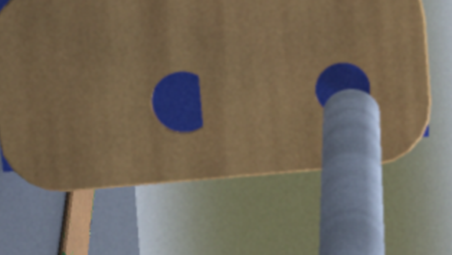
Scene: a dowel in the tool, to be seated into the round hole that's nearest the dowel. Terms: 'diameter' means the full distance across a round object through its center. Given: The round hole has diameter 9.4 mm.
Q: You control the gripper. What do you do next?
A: Tilt the dowel's back end 21° up in the image, pivoting on its leading end. Move the dowel 1 mm left and 2 mm up in the image. Then push it straight in.
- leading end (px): (351, 113)
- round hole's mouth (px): (342, 90)
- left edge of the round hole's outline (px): (315, 90)
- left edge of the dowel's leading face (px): (323, 113)
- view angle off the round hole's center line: 10°
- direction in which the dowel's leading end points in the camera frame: [-0.05, -0.45, 0.89]
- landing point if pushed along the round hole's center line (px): (349, 103)
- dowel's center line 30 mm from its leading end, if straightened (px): (356, 152)
